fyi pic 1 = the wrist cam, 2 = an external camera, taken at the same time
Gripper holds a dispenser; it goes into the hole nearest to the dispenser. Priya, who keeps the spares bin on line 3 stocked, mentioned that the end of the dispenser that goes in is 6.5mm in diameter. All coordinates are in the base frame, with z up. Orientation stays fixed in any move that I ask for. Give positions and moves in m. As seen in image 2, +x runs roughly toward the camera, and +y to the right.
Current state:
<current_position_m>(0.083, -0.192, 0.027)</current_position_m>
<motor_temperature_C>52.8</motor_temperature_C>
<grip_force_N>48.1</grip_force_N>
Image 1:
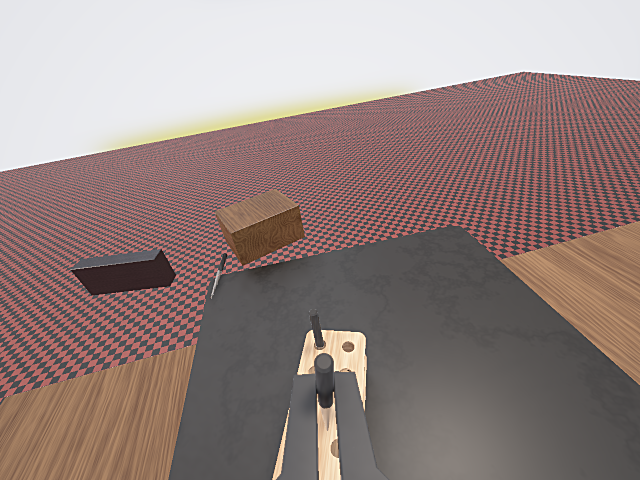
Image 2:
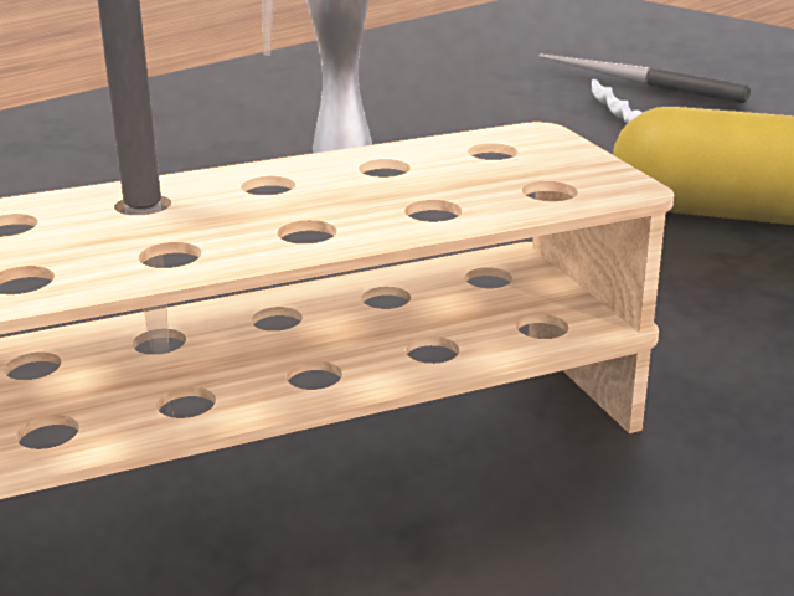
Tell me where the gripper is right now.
(0.083, -0.192, 0.027)
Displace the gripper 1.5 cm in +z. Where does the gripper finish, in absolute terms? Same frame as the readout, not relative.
(0.083, -0.192, 0.042)
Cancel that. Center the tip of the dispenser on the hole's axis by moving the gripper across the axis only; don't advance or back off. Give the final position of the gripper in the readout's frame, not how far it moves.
(0.079, -0.194, 0.027)
